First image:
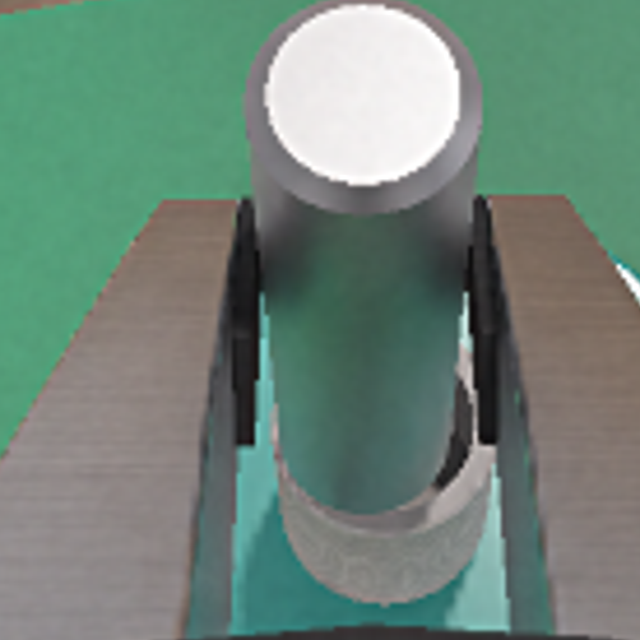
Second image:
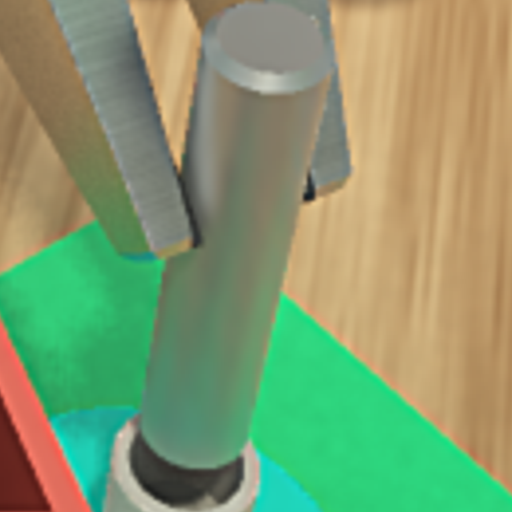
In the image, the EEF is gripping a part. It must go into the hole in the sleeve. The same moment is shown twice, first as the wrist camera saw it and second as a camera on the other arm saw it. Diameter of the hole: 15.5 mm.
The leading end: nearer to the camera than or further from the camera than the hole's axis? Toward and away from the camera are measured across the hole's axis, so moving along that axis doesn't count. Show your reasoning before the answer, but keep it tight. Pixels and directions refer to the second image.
The second image: leading end at (192, 429), hole at (186, 462)
The first image: leading end at (364, 433), hole at (385, 422)
Let g be the gap along the axis, d the offset away from the second image's camera, and s the offset to the right in the second image
s ≈ 0.0 mm
In the second image it looks 4.3 mm out along the axis: 0.59 g + 0.81 d = 4.3
In the first image it looks -0.9 mm out along the axis: 0.28 g - 0.73 d + 0.63 s = -0.9
Solving: g = 3.7 mm, d = 2.6 mm
So: Further
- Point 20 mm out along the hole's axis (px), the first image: (385, 352)
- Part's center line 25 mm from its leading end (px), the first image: (364, 341)
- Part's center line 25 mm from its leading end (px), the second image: (215, 311)
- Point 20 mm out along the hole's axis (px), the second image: (204, 370)
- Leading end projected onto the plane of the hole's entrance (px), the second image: (189, 446)
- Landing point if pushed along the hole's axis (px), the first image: (364, 445)
